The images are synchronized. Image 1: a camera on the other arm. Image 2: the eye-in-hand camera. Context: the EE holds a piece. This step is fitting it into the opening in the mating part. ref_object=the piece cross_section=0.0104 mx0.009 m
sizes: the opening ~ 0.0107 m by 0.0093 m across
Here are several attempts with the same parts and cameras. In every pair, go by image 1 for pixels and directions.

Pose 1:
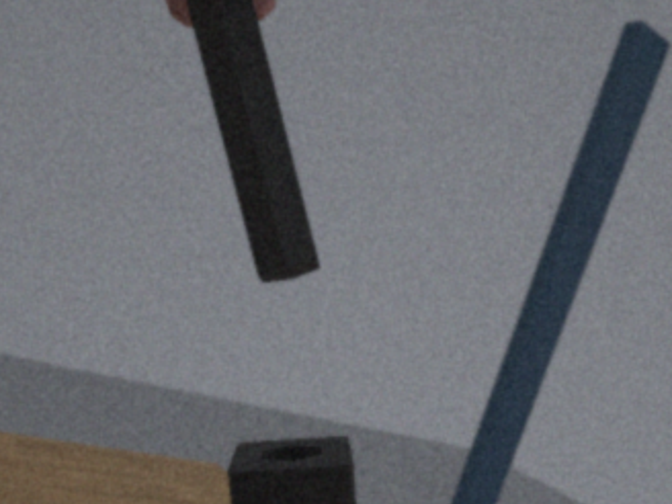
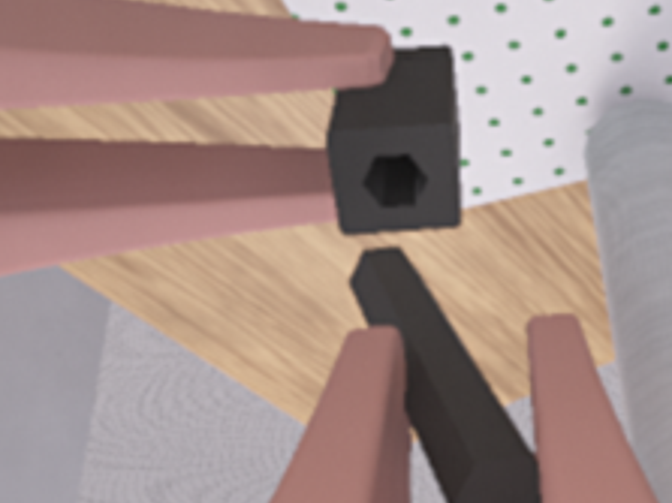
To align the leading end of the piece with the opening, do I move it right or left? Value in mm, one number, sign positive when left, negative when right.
1.9
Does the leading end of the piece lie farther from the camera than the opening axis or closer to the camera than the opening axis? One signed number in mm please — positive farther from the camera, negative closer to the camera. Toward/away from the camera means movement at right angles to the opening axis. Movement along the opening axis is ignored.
-0.8
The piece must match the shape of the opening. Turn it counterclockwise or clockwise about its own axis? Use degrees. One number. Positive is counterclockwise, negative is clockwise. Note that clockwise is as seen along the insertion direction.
3

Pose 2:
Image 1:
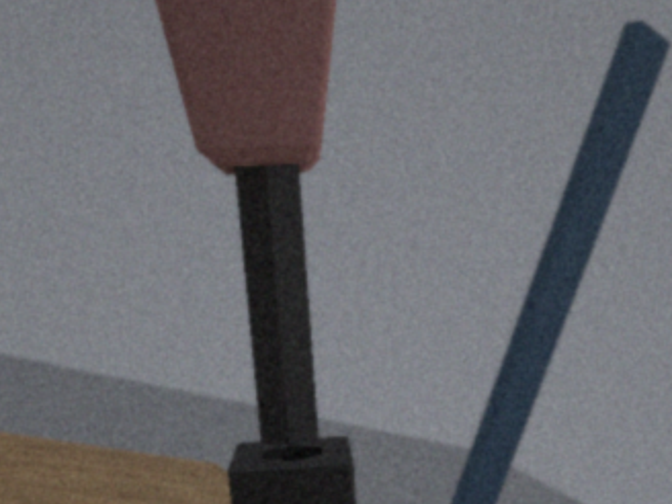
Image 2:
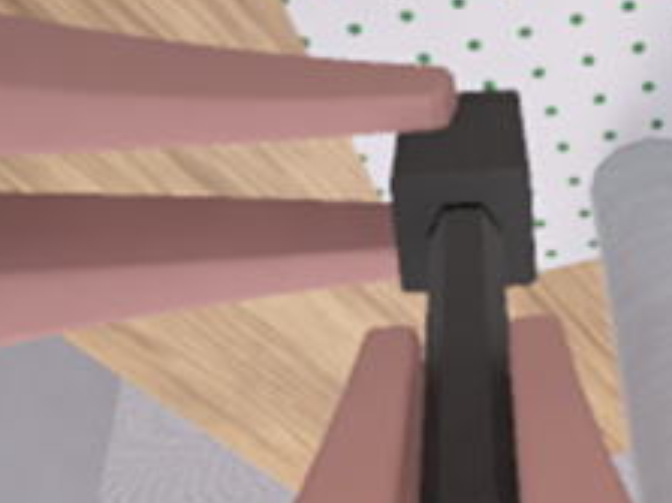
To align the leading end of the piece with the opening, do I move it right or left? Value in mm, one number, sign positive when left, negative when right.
-0.1
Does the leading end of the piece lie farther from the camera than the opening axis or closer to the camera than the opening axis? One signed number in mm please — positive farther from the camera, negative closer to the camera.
0.1
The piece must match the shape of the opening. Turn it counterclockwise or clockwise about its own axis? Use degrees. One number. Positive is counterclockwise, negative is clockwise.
0

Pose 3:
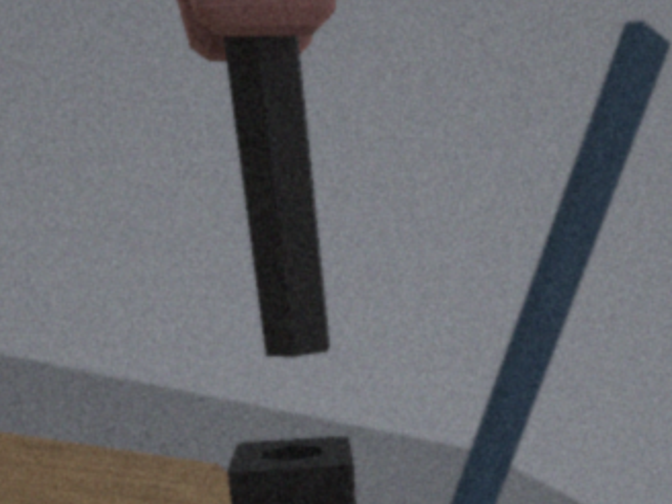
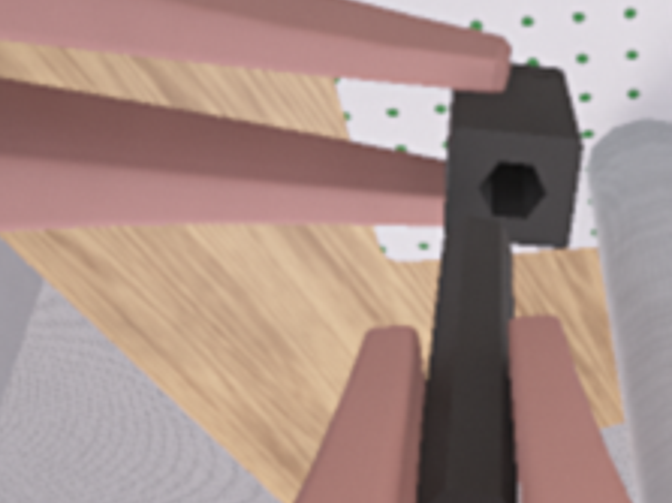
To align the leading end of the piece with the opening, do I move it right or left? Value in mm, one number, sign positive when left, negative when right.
2.3
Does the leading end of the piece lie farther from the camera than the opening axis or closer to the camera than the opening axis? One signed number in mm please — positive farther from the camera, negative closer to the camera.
-5.4
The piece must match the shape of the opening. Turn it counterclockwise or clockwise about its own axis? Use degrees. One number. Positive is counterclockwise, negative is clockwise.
5

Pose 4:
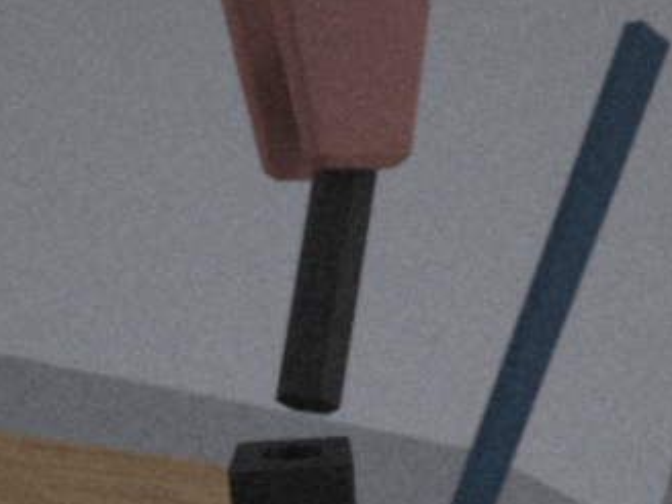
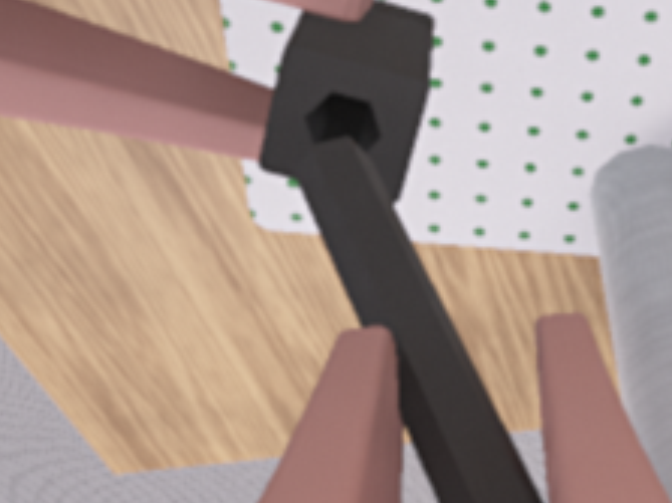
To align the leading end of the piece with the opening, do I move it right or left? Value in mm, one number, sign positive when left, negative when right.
3.0
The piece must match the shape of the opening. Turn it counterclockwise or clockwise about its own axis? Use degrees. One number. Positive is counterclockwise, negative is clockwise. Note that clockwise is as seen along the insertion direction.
-20

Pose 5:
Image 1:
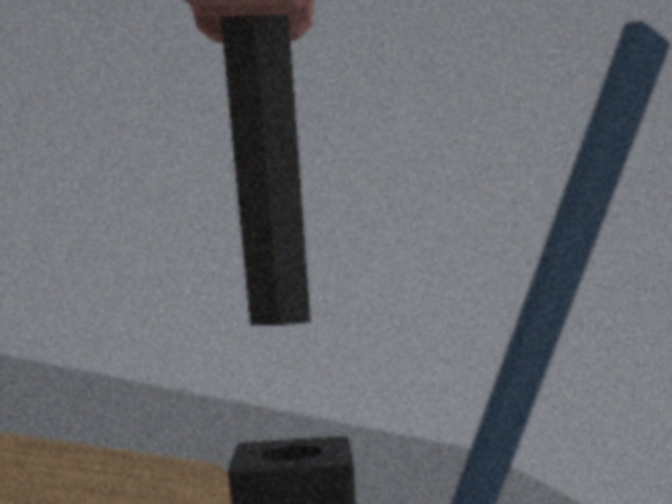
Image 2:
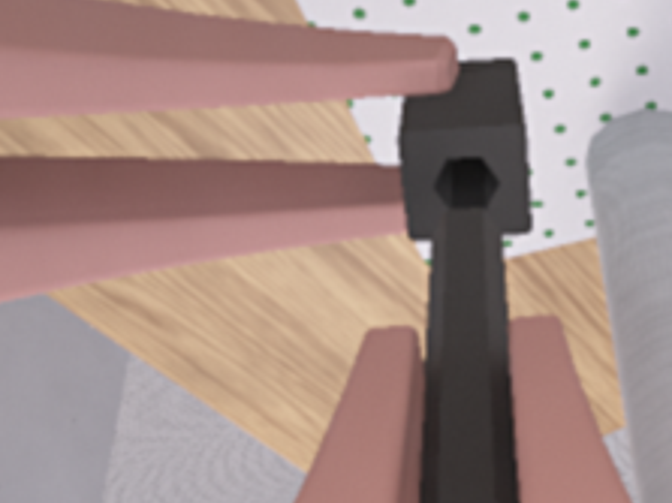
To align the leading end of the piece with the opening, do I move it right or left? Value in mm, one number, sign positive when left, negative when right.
0.0
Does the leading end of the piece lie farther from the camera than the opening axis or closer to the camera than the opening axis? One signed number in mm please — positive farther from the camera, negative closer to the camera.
0.0
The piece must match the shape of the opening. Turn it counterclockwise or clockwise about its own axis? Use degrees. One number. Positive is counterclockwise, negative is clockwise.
0
